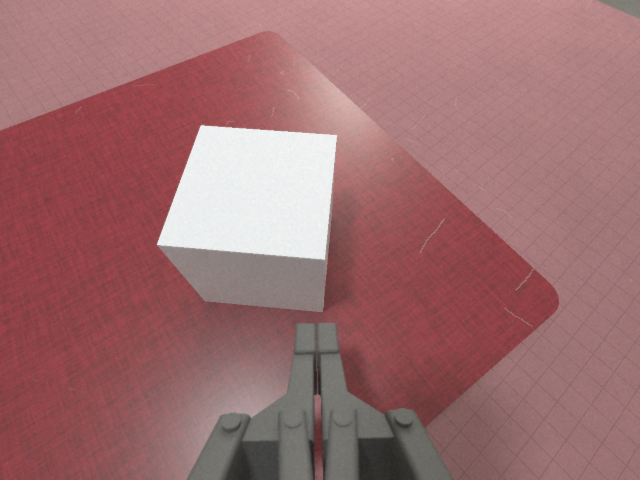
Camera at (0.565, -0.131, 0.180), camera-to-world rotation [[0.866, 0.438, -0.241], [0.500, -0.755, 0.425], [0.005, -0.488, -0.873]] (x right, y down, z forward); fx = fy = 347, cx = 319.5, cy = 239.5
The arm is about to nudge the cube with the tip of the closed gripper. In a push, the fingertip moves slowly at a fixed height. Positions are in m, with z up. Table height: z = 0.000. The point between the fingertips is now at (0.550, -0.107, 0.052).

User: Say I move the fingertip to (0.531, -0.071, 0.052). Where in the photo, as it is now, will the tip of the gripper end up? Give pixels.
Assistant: (318, 246)

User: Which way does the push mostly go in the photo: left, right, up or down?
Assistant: up

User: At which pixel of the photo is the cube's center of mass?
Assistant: (265, 224)

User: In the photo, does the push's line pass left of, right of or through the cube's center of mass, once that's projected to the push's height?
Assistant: Right of it

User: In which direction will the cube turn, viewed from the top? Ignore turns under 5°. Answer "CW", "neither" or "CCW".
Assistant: CCW

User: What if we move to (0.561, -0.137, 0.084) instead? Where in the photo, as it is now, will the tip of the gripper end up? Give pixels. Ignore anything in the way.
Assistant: (290, 452)

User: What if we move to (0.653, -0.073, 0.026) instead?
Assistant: (581, 415)

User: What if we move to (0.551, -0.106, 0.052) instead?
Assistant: (317, 344)

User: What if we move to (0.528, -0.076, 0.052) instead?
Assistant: (307, 251)

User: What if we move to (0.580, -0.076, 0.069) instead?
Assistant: (438, 297)

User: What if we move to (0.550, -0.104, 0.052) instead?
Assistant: (320, 337)

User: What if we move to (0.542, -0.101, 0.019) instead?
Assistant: (306, 339)

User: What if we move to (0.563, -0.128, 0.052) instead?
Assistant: (317, 422)
